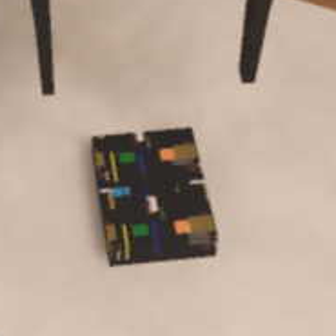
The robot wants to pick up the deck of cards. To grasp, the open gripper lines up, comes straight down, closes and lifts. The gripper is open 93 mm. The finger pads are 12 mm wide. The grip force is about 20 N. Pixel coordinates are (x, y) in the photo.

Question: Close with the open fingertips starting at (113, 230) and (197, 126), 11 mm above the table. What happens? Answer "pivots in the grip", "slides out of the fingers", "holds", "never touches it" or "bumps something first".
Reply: bumps something first
